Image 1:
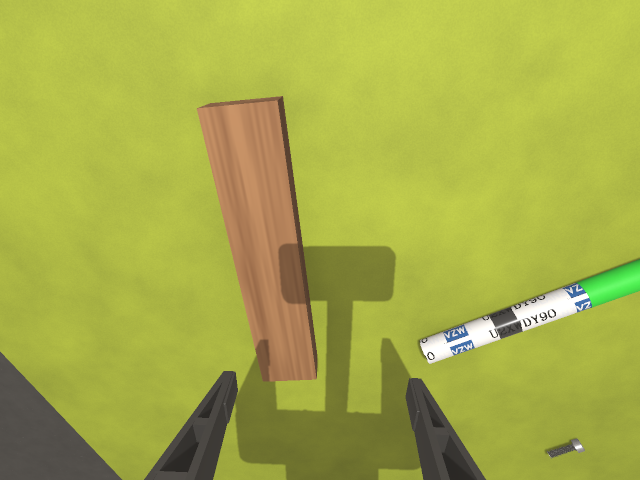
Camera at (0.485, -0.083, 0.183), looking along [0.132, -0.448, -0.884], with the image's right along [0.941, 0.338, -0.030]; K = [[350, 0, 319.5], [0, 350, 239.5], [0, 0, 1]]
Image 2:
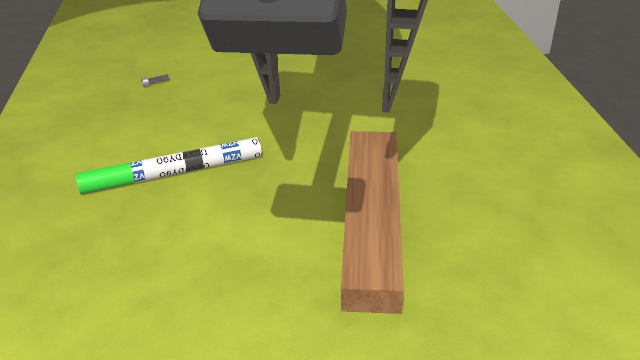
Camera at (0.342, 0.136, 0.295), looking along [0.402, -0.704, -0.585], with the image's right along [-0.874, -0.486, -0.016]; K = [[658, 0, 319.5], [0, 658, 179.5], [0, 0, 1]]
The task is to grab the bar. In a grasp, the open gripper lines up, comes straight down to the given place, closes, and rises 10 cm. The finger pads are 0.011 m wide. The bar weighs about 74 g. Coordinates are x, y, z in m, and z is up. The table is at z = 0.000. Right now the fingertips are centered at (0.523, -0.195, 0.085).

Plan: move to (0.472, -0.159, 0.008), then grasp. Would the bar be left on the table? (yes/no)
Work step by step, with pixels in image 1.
Open fingertips: (193, 195) and (323, 199)
Their height above the table: 0.008 m
Way in: clear.
The fingers overlap it by 0.011 m from their tips.
Width at the pads: 0.037 m
Once gripped, the pads press on it about 5° from head-on.
Weight: about 74 g
Center of mass: (271, 262), 0.039 m horizontally from the middle of where it's gripped
The pads can hold that.
Answer: no

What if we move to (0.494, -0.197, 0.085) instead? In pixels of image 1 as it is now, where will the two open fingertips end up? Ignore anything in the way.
(166, 366) and (339, 372)

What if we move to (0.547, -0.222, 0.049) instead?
(284, 369) and (412, 374)
